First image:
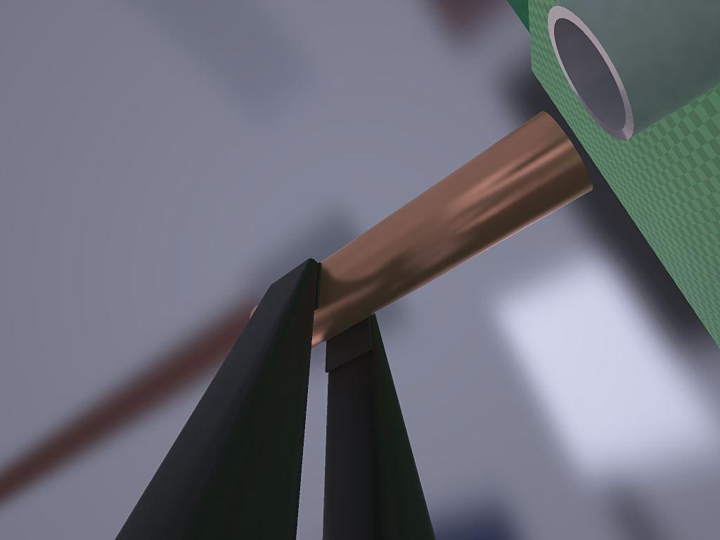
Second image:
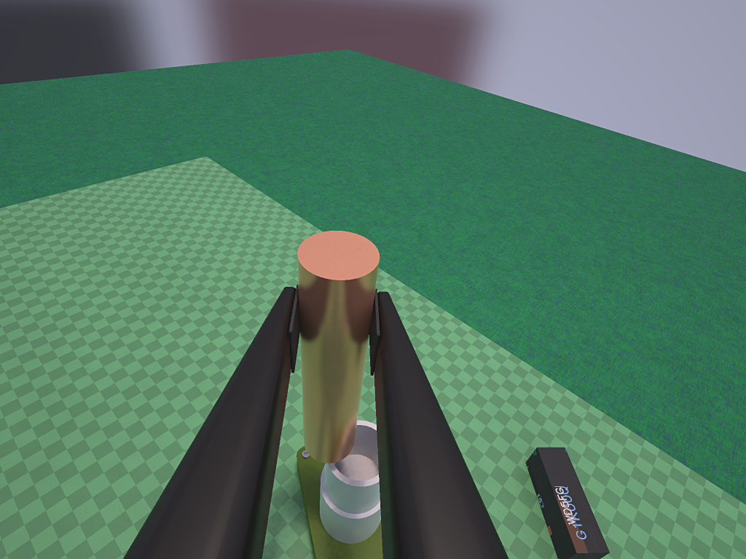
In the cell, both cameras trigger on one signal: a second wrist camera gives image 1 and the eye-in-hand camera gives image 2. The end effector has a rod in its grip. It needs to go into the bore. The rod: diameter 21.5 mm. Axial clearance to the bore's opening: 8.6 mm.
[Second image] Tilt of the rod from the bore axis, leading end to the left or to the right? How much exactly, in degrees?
0°

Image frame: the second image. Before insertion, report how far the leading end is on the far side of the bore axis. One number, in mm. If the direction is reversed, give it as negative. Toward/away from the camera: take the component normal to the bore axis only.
0.2

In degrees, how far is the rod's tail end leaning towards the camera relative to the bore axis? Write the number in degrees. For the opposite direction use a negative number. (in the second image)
0

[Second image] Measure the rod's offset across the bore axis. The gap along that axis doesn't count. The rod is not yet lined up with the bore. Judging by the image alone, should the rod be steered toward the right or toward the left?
Toward the right

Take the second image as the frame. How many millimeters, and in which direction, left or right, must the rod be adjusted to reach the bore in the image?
13.8 mm, right
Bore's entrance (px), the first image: (587, 76)
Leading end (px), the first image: (565, 151)
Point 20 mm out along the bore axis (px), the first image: (496, 139)
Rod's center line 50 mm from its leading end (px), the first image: (390, 260)
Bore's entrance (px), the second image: (360, 451)
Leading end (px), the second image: (329, 438)
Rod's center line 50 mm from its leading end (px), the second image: (333, 365)
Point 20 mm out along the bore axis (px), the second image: (364, 427)
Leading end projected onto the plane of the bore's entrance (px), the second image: (328, 448)
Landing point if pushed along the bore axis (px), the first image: (604, 127)

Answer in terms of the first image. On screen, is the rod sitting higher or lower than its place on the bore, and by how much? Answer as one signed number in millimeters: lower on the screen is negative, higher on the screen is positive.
-10.8 mm

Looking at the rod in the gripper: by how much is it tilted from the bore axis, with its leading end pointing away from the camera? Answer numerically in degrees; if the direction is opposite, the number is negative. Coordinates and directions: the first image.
0

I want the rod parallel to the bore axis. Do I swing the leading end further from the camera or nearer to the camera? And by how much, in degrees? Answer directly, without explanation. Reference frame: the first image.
0°
